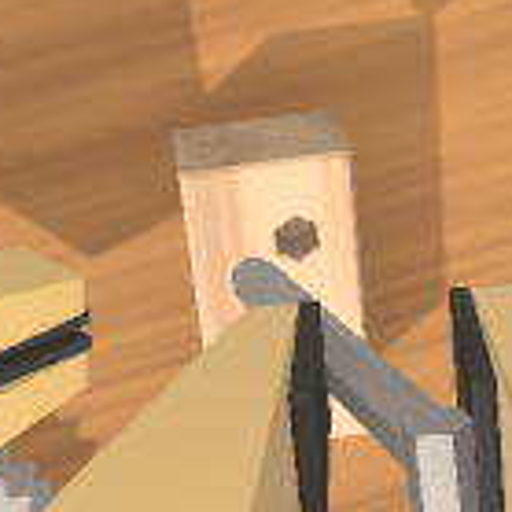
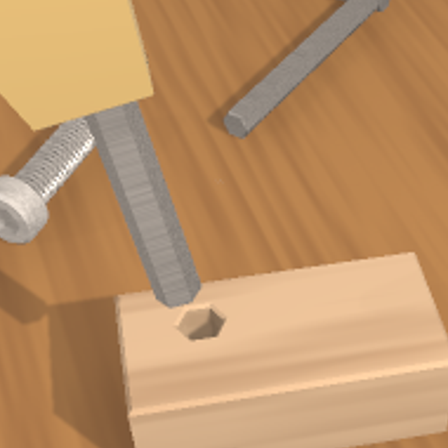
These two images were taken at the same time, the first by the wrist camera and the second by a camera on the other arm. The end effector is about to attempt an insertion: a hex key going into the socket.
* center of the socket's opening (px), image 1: (298, 239)
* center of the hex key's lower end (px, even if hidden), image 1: (252, 277)
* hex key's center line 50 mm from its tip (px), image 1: (394, 410)
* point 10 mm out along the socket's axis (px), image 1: (308, 270)
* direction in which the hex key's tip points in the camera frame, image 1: [-0.38, -0.22, 0.90]
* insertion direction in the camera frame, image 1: [-0.20, -0.42, 0.88]
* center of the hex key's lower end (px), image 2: (180, 295)
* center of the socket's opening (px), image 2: (200, 321)
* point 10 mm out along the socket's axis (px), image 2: (194, 275)
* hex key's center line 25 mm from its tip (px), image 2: (120, 135)
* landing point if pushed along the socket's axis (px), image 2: (189, 363)
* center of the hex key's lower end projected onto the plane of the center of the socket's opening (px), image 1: (241, 231)
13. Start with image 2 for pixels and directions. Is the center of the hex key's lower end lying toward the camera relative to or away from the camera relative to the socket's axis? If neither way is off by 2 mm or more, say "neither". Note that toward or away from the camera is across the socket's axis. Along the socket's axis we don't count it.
toward
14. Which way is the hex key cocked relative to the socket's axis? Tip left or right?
right
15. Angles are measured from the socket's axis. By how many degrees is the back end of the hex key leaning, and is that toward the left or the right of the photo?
10°, toward the left.
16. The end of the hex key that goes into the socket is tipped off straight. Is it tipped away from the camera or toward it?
toward
